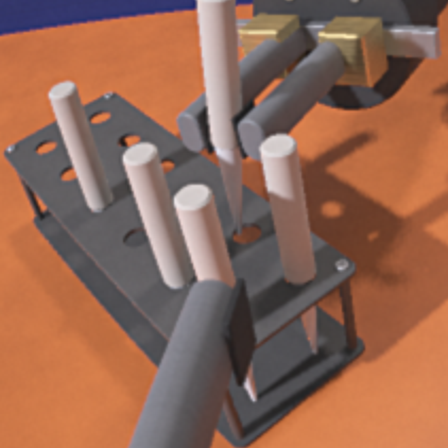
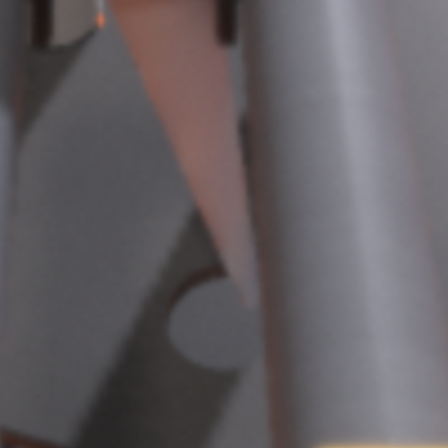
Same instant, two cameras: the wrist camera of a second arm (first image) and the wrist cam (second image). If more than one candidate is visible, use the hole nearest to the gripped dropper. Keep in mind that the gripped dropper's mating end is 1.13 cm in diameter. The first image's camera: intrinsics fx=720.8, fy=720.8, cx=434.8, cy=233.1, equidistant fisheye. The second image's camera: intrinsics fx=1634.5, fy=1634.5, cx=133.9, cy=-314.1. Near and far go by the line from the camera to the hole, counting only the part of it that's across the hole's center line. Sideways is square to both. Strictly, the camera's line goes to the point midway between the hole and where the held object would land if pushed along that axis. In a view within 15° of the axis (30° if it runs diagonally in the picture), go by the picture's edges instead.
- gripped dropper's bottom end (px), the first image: (239, 233)
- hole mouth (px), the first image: (246, 232)
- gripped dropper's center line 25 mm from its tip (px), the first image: (234, 190)
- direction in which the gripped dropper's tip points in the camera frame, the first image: [-0.11, 0.69, 0.72]
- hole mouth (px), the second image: (225, 315)
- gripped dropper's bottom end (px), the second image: (251, 298)
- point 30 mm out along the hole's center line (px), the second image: (203, 125)
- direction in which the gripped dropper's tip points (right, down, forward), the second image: [0.22, 0.82, 0.53]
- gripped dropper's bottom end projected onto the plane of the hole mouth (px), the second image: (251, 300)
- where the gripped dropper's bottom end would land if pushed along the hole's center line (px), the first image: (239, 233)
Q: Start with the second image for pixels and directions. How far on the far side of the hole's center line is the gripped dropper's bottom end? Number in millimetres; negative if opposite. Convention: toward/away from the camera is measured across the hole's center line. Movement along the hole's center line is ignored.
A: 1
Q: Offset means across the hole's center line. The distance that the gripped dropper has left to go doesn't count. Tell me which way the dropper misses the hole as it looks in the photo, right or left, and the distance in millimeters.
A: Right, 3 millimeters
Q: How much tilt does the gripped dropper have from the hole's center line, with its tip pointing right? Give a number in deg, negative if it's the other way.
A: 6.5
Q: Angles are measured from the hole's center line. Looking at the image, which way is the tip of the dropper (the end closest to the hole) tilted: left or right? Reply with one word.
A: right
